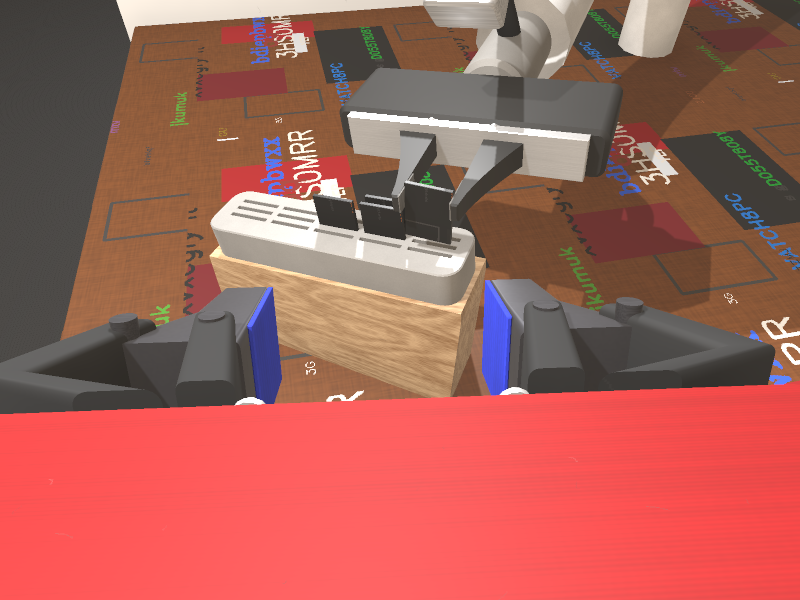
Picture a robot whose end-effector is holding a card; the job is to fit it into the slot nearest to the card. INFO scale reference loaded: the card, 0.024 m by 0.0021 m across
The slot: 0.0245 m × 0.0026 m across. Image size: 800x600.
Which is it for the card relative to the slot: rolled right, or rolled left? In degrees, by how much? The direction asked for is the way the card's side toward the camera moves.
right, 1 deg
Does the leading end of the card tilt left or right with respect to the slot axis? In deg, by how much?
left, 4 deg
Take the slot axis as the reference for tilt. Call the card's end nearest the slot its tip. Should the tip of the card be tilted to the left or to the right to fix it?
The tip should be tilted to the right.
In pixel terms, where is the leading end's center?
[428, 238]
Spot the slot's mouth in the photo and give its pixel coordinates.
[429, 252]
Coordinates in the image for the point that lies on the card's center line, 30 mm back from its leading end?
[428, 189]
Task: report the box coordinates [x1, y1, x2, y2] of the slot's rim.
[406, 246, 452, 258]
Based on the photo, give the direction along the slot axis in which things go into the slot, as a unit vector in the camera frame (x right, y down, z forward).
[0.10, 0.70, 0.71]
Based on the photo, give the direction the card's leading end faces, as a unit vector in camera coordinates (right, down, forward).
[0.03, 0.68, 0.73]
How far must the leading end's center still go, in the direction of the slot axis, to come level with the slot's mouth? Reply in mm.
9.1 mm
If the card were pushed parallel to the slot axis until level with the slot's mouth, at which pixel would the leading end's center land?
[429, 252]
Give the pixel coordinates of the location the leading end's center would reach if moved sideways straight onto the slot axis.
[428, 238]
